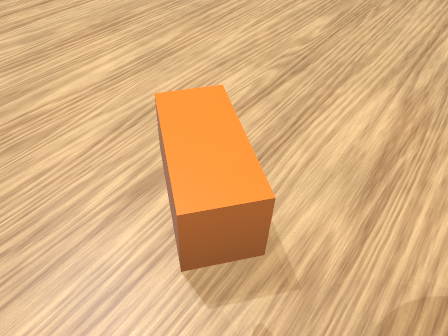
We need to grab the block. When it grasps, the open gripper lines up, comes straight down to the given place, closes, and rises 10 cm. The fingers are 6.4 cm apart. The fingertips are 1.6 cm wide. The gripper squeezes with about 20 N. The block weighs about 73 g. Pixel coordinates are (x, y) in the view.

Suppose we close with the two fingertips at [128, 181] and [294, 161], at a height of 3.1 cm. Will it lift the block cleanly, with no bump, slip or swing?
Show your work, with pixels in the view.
Way in: clear.
The fingers overlap it by 0.5 cm from their tips.
Width at the pads: 3.3 cm
Once gripped, the pads press on it head-on.
Weight: about 73 g
Center of mass: [204, 166], 1.4 cm horizontally from the middle of where it's gripped
The pads can hold that.
Answer: Yes
